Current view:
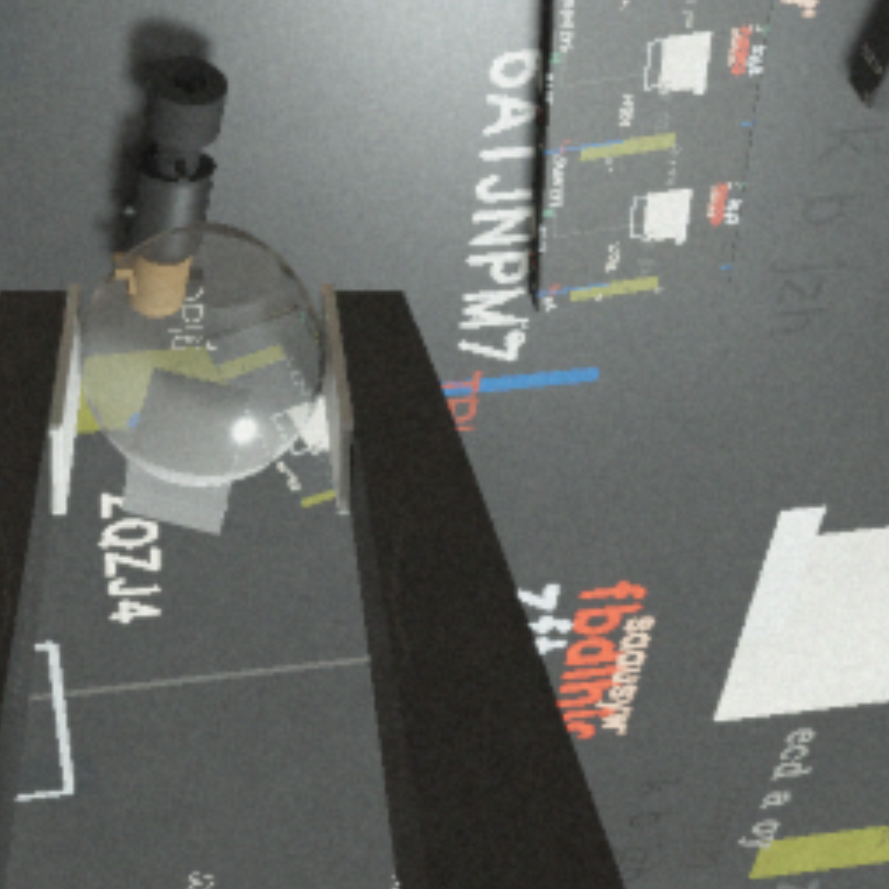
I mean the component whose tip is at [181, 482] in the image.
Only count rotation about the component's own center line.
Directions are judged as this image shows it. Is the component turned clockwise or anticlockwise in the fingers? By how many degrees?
clockwise, 12°
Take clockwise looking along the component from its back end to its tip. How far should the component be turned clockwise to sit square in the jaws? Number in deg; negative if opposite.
-12
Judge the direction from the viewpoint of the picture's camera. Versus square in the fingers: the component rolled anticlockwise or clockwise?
clockwise
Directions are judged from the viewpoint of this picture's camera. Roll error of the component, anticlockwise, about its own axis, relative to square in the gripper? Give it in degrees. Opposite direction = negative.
-12
